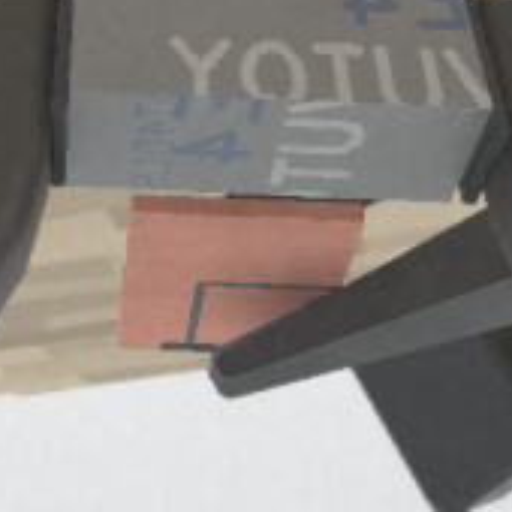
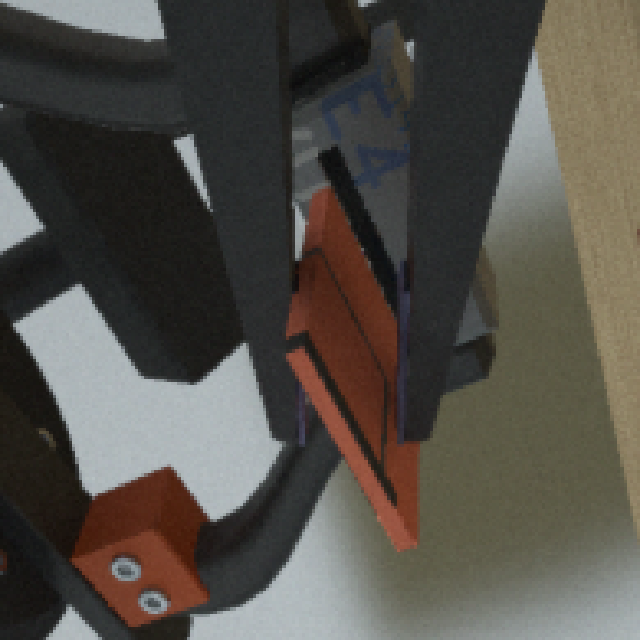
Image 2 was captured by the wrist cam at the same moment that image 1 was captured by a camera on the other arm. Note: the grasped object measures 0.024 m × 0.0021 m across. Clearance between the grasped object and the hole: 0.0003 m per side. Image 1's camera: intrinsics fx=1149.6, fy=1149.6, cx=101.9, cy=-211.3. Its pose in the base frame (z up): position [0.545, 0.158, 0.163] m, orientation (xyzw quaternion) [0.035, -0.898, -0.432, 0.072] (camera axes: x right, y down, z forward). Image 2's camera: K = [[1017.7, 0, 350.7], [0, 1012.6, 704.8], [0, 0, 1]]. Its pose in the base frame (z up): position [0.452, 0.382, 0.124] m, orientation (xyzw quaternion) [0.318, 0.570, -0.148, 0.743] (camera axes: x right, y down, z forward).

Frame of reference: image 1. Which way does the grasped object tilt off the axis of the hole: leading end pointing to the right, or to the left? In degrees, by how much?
0°

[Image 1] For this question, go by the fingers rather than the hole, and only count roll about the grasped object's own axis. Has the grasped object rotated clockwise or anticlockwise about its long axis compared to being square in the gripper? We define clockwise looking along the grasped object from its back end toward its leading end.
Anticlockwise

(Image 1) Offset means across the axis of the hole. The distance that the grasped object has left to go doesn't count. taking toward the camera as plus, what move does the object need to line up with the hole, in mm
+1.4 mm

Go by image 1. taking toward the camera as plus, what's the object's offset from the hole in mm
-1.4 mm

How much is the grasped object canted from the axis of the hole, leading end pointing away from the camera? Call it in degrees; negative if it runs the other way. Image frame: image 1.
0
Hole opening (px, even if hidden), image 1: (251, 139)
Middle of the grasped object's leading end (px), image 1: (248, 207)
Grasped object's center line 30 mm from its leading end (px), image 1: (217, 337)
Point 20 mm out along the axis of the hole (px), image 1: (228, 244)
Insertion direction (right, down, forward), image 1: [0.04, -0.76, -0.65]
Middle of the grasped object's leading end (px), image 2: (369, 289)
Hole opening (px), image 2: (372, 247)
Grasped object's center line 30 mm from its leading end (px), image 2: (356, 445)
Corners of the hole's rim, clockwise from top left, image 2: (316, 155), (337, 145), (421, 327), (403, 335)
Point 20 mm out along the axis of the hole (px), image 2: (365, 330)
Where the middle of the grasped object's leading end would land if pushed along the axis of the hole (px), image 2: (374, 232)
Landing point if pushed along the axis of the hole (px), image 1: (265, 130)
